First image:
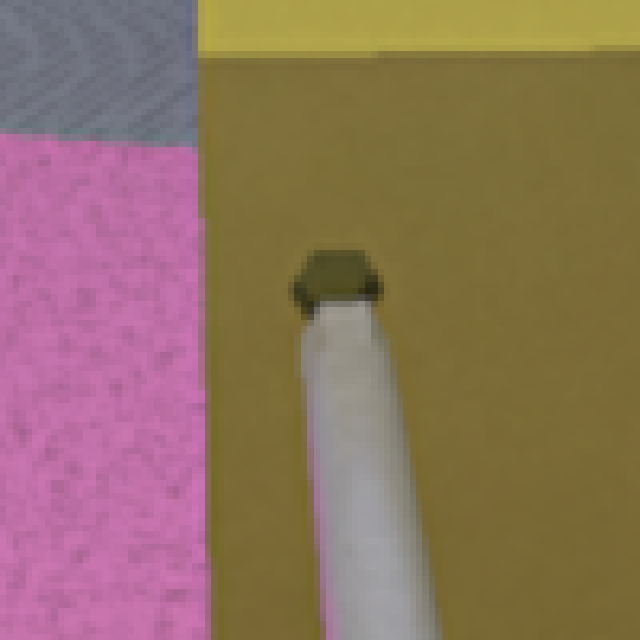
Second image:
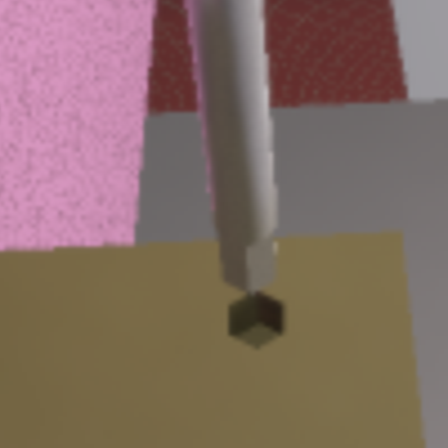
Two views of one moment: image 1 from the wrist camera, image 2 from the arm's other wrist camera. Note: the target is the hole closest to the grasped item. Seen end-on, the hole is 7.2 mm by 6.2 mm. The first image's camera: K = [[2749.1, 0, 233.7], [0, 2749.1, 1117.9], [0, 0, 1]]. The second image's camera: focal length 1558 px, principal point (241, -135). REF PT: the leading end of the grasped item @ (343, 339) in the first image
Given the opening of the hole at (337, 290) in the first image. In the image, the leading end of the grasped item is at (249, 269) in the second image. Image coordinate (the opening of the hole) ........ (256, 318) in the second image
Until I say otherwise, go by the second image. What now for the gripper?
It's lined up and straight, so slide it straight in.
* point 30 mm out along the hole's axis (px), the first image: (355, 429)
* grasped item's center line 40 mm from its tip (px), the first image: (372, 554)
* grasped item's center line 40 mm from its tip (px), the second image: (227, 32)
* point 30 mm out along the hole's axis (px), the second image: (242, 164)
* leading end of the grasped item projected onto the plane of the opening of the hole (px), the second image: (254, 319)
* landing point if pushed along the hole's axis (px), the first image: (337, 294)
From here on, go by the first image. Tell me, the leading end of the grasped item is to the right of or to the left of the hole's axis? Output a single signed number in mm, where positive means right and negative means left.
0.0
